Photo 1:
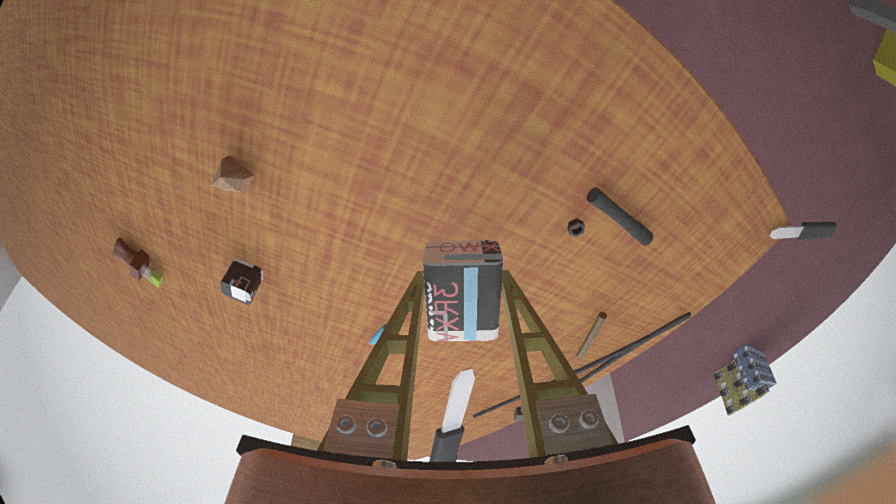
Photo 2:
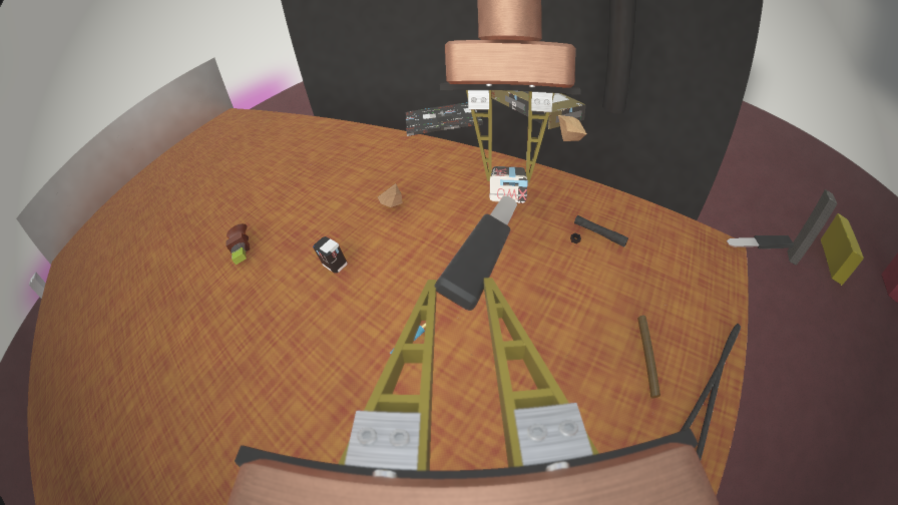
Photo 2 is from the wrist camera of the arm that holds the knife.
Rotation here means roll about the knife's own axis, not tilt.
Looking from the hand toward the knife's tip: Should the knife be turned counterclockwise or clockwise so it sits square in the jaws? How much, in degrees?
27° counterclockwise

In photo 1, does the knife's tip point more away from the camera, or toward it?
toward
